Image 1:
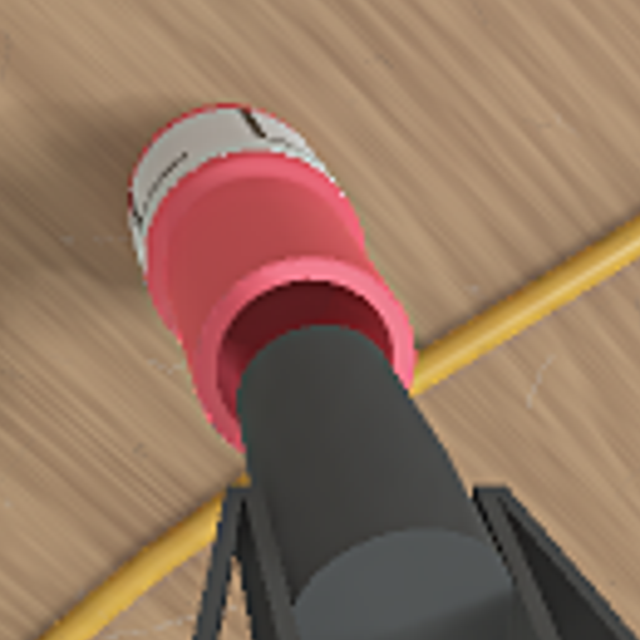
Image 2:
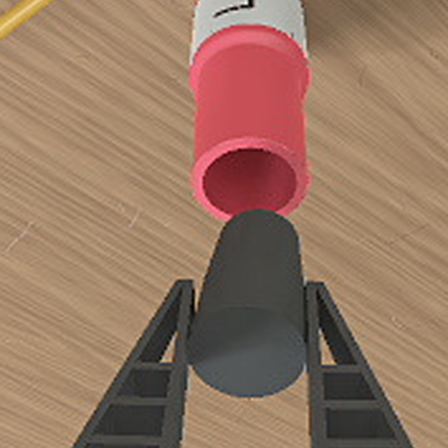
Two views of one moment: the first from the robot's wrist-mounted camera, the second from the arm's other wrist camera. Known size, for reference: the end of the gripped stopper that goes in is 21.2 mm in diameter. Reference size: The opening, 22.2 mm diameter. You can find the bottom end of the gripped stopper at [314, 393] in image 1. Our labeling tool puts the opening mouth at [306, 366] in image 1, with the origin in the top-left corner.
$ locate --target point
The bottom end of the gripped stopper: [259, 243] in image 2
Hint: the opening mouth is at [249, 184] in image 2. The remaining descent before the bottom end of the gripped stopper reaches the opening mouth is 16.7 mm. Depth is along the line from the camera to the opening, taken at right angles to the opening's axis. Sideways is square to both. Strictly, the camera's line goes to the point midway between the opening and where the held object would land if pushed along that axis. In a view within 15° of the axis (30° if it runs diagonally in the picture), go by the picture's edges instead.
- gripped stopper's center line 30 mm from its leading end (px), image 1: [380, 564]
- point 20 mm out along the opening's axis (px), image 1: [335, 429]
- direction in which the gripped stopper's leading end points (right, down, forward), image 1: [-0.05, -0.61, 0.79]
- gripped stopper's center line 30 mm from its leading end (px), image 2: [249, 326]
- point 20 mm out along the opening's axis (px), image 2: [250, 244]
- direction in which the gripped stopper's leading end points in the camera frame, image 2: [0.05, -0.59, 0.81]
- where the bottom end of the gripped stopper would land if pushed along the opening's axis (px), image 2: [258, 193]
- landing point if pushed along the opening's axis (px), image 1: [291, 343]

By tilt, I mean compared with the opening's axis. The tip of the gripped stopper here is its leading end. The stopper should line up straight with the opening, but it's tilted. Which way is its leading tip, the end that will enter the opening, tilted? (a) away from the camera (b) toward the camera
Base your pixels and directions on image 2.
a

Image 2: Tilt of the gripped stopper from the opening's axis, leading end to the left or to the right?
right

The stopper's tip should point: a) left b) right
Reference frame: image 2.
a

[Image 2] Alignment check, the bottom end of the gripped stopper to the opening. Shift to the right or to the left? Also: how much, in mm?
left, 2.0 mm

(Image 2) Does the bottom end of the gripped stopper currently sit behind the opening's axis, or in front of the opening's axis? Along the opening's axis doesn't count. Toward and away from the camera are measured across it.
behind

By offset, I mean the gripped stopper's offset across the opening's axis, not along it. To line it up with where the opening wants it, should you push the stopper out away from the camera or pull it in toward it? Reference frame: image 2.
Pull in
